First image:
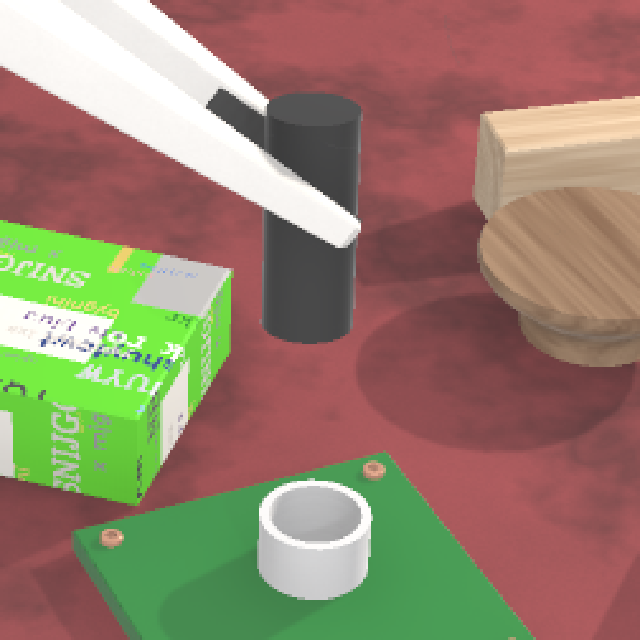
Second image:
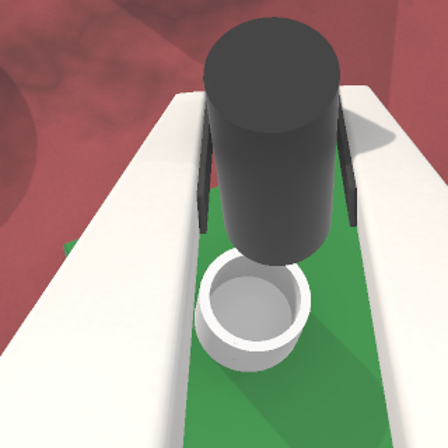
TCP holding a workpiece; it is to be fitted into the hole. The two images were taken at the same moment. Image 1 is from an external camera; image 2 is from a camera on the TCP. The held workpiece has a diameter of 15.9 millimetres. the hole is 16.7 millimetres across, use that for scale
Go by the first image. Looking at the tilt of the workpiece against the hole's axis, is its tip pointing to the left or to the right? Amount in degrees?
Right, 1 deg
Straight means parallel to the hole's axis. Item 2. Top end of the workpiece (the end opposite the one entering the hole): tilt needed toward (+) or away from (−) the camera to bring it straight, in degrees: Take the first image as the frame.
9°
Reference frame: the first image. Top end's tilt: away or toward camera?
away
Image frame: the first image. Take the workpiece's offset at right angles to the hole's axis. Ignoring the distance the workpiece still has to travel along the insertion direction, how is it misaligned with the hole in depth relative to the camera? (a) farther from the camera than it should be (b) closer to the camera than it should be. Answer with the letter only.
a
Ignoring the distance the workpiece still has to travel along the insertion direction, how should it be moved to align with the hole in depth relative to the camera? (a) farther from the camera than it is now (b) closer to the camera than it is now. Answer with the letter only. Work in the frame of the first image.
b
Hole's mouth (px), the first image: (315, 514)
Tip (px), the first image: (306, 323)
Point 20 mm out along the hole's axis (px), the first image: (320, 426)
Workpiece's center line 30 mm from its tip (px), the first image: (312, 162)
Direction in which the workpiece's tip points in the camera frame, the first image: [-0.05, 0.87, 0.48]
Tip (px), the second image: (277, 215)
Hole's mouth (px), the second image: (255, 296)
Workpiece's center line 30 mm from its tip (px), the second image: (273, 114)
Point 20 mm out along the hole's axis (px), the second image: (270, 252)
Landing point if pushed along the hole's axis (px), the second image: (246, 313)
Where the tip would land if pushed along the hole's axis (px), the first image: (298, 507)
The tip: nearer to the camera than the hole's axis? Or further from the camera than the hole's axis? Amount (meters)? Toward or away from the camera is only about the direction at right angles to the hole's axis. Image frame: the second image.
Nearer, 0.004 m
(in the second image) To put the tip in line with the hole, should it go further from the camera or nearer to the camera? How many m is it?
Further, 0.004 m
